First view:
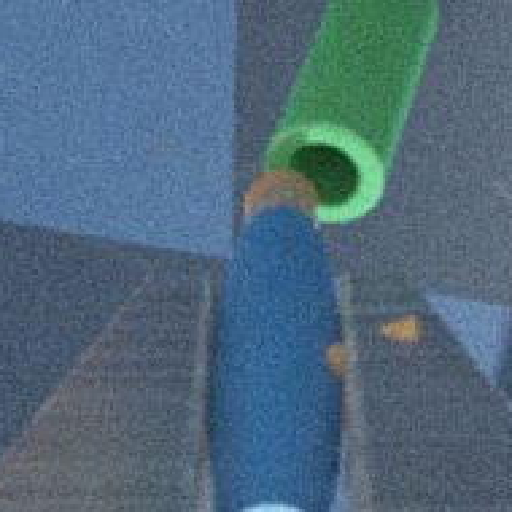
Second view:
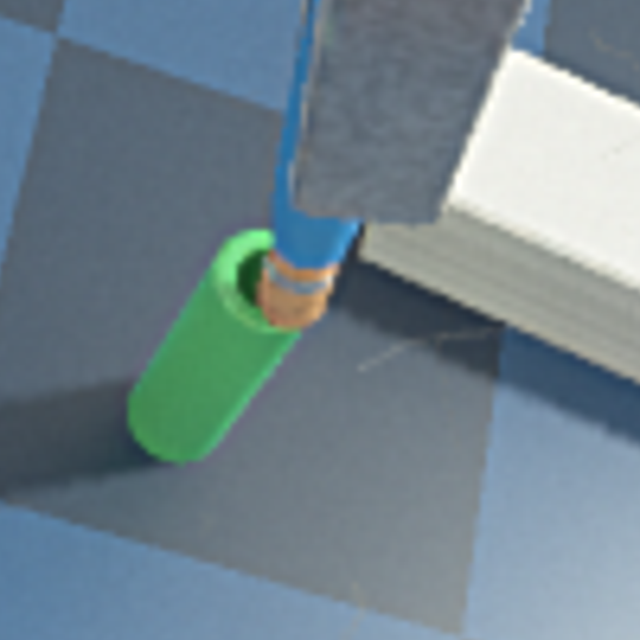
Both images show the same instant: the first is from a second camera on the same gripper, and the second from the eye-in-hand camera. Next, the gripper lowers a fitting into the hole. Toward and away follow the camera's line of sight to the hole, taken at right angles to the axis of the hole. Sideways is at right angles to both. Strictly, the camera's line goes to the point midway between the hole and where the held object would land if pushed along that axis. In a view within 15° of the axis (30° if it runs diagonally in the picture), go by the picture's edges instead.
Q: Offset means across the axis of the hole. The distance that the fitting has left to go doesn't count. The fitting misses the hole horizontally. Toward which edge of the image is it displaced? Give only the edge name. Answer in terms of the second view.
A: right
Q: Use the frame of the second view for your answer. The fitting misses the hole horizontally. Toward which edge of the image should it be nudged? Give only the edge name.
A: left
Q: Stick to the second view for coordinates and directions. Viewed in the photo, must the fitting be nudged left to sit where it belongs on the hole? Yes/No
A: Yes
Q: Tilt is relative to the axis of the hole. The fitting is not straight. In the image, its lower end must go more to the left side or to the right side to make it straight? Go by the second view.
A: left
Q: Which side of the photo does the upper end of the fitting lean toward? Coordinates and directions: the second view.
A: The left.
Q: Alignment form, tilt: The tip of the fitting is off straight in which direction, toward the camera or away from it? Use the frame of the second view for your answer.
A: The tip is off straight by 8° toward the camera.
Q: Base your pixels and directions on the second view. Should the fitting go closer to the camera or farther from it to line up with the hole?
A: Farther
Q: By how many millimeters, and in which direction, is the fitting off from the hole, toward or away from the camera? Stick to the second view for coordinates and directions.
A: 2.0 mm toward the camera
